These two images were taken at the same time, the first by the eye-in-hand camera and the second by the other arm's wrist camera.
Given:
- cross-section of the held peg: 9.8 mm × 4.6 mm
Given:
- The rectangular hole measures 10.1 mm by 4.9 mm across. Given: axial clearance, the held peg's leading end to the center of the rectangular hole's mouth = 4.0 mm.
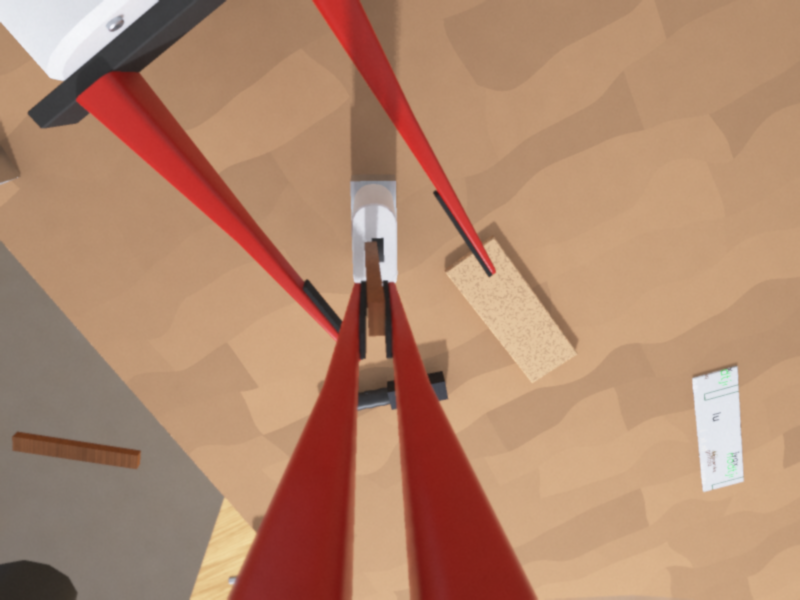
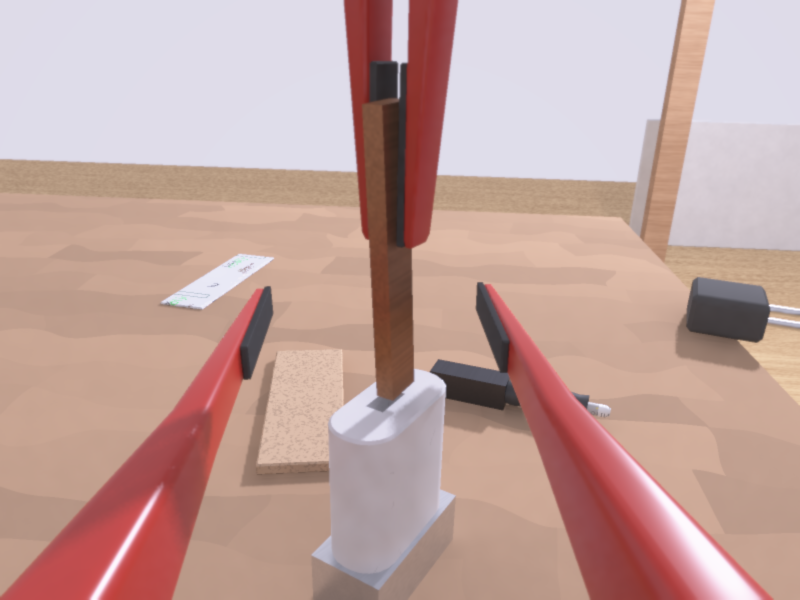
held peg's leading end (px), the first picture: (370, 254)
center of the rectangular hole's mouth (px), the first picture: (377, 250)
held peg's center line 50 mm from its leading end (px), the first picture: (374, 299)
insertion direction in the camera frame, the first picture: [-0.05, -0.39, 0.92]
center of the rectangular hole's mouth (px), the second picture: (385, 399)
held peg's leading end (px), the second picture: (395, 388)
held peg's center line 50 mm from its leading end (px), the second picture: (388, 181)
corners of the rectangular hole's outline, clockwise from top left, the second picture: (365, 406), (388, 388), (405, 393), (382, 412)
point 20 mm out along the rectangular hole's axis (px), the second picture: (386, 325)
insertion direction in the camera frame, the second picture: [-0.02, 0.92, 0.39]
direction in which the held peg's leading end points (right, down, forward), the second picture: [0.02, 0.91, 0.42]
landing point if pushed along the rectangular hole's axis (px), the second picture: (395, 402)
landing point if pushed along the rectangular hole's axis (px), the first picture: (370, 250)
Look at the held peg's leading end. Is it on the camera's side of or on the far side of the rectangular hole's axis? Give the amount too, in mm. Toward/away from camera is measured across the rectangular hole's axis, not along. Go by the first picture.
far side, 0.1 mm
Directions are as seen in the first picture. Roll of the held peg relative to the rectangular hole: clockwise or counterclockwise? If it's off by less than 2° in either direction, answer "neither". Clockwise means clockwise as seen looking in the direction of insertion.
neither
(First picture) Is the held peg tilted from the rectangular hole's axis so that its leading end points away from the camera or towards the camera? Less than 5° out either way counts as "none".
none
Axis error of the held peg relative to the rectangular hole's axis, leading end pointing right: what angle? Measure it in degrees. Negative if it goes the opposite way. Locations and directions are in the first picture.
-1
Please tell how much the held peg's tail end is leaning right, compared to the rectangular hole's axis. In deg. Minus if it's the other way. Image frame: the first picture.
1
